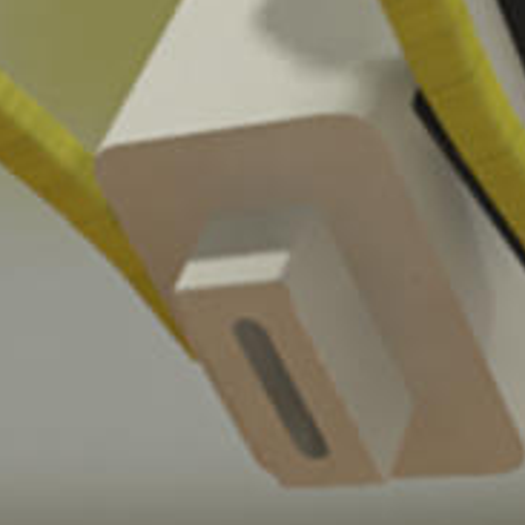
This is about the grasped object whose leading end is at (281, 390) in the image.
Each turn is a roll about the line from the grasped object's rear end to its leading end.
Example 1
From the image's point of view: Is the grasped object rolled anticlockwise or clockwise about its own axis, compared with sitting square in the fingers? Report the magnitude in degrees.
12° clockwise
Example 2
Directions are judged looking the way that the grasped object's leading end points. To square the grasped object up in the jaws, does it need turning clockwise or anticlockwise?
clockwise
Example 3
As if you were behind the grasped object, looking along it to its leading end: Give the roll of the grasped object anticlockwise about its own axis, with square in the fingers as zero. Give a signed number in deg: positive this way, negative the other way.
+12
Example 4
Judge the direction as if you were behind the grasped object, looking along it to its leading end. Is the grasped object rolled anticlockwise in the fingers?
yes
